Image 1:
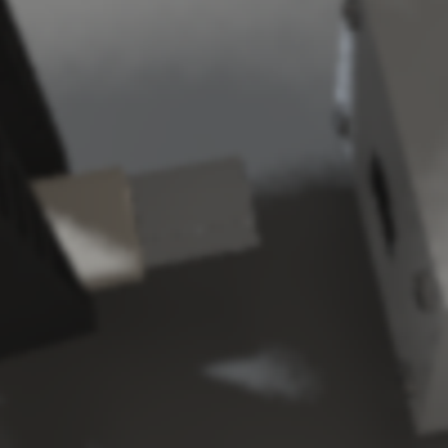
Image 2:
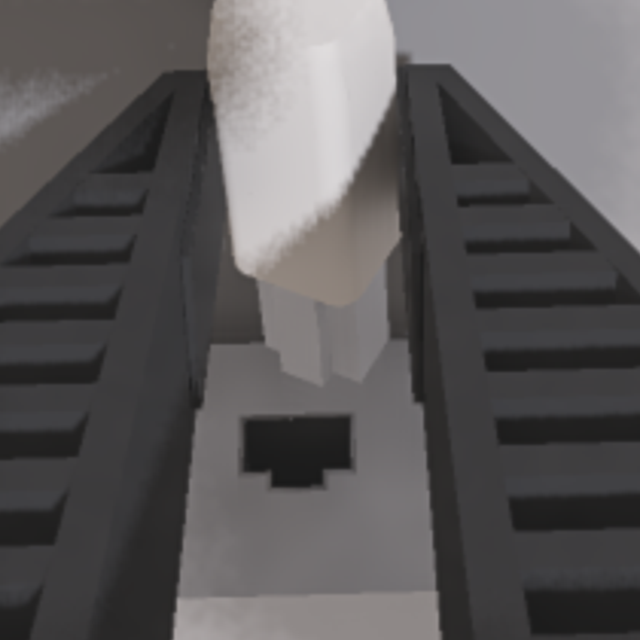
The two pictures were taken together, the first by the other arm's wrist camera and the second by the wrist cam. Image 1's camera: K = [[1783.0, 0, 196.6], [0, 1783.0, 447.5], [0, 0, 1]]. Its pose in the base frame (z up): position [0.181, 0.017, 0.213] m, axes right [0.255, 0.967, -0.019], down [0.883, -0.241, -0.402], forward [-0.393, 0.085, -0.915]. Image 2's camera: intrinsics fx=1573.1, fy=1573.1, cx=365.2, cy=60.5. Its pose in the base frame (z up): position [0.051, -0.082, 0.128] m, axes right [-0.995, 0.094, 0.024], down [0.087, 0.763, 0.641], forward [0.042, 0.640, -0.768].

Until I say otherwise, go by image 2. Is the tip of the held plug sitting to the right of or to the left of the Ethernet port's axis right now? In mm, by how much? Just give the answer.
4.0 mm right
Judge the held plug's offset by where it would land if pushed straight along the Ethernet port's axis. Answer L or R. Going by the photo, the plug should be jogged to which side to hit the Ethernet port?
L
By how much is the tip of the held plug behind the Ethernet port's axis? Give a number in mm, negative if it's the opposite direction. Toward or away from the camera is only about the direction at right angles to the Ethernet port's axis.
0.4
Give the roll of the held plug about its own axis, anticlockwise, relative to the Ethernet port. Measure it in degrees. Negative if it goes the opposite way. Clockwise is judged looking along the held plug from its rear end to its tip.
-29
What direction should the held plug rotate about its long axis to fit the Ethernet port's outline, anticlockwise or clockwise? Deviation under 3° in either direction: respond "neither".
anticlockwise
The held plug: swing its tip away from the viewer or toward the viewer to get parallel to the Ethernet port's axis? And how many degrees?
0°
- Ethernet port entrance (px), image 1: [382, 203]
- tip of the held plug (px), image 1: [247, 201]
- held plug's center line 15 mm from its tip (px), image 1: [132, 223]
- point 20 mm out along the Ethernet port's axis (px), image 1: [228, 229]
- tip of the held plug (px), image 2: [327, 343]
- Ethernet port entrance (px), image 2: [297, 444]
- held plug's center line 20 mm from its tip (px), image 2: [315, 214]
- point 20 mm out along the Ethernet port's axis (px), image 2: [289, 329]
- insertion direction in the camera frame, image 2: [0.01, 0.77, 0.64]
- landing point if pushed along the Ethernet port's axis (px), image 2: [331, 438]
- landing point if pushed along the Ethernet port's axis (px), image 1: [375, 180]
